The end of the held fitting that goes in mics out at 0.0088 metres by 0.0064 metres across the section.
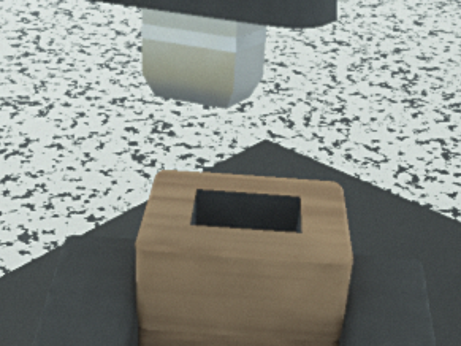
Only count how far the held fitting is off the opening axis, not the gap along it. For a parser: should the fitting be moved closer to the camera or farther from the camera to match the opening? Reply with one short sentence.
It should be moved closer to the camera.
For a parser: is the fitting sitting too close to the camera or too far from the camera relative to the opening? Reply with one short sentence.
It is too far from the camera.
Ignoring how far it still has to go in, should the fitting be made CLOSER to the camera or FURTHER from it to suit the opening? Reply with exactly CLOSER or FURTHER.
CLOSER
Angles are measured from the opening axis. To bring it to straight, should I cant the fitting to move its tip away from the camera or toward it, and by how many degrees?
Tip away from the camera, 5°
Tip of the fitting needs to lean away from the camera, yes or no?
Yes
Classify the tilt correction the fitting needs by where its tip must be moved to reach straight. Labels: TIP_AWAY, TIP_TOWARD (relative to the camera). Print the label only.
TIP_AWAY
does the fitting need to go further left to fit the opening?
no
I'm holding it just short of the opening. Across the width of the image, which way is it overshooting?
To the left.
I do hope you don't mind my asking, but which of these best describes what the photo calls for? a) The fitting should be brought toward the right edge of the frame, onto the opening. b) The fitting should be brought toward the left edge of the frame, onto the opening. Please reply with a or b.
a
